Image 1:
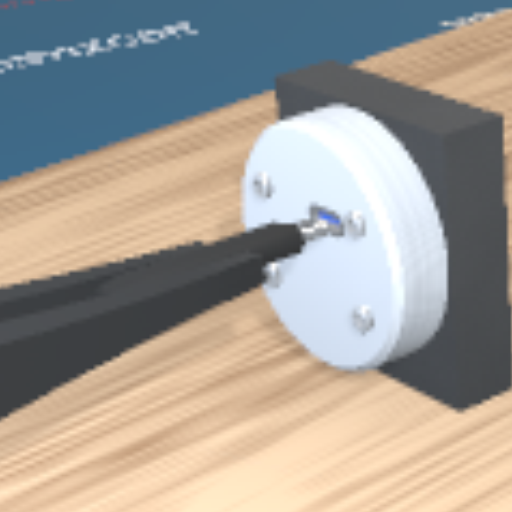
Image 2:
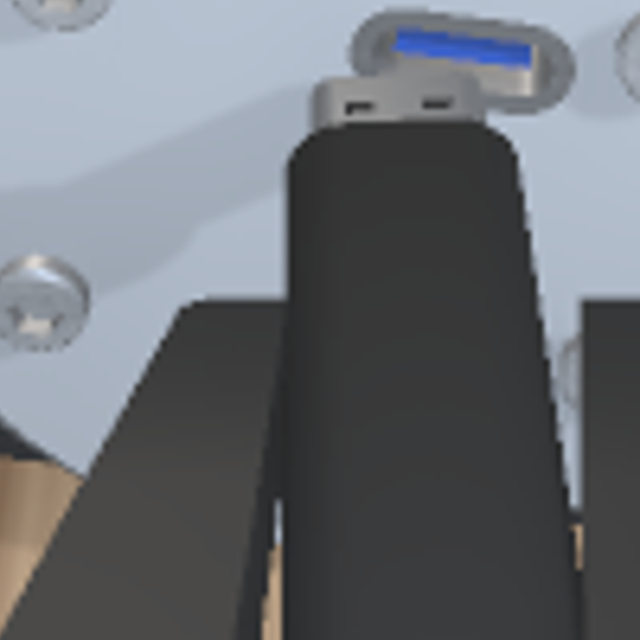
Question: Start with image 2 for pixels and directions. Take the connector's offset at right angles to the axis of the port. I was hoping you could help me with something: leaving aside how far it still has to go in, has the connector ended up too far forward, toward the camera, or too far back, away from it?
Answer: back

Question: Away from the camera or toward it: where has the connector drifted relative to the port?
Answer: Away from it

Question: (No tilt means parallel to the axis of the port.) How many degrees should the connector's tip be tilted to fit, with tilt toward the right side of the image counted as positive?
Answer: 5°

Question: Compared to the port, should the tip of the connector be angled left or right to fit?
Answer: Right.

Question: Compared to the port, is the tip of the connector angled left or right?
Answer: Left.

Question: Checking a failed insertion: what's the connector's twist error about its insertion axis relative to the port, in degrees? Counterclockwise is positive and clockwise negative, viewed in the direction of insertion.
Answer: 9°

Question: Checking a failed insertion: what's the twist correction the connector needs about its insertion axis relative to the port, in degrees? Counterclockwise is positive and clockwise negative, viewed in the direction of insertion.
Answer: -9°

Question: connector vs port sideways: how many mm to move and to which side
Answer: 3.0 mm, right

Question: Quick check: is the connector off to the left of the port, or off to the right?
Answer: It's off to the left.

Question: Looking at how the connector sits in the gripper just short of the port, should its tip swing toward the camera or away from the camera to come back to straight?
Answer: Its tip should swing 2° toward the camera.

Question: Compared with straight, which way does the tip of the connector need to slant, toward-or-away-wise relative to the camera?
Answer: Toward the camera
